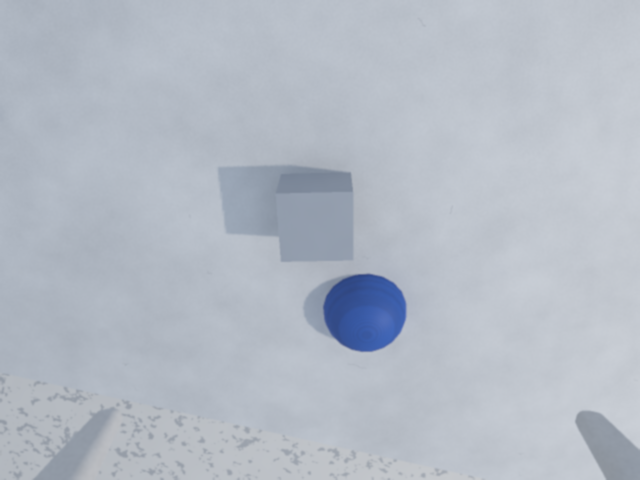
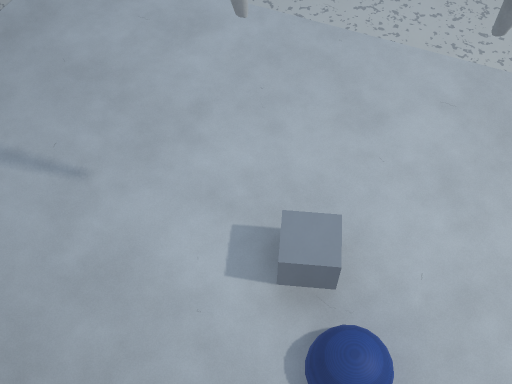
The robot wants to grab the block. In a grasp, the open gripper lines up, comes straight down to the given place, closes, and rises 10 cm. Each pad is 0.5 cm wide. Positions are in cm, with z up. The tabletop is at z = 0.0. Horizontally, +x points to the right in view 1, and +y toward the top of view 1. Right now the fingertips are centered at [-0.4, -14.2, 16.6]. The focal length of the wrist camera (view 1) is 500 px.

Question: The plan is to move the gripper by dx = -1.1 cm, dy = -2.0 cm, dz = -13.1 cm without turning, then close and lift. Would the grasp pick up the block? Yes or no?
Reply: No

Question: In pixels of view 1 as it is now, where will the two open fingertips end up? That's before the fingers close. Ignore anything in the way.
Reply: [209, 236] and [419, 235]

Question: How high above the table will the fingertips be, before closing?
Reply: 3.5 cm

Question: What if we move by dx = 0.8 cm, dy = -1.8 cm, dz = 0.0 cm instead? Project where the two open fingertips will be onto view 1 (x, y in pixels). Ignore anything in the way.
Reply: [169, 473] and [592, 476]

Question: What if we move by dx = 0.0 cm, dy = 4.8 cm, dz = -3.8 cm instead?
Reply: [146, 155] and [550, 152]

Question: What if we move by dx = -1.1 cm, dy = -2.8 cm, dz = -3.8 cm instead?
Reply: [147, 390] and [465, 391]

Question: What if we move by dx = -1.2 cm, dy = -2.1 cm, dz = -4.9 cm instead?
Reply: [150, 348] and [455, 349]

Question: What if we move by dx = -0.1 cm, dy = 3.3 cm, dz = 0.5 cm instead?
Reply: [74, 301] and [623, 301]

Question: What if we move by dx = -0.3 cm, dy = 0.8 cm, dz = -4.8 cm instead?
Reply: [168, 272] and [501, 272]
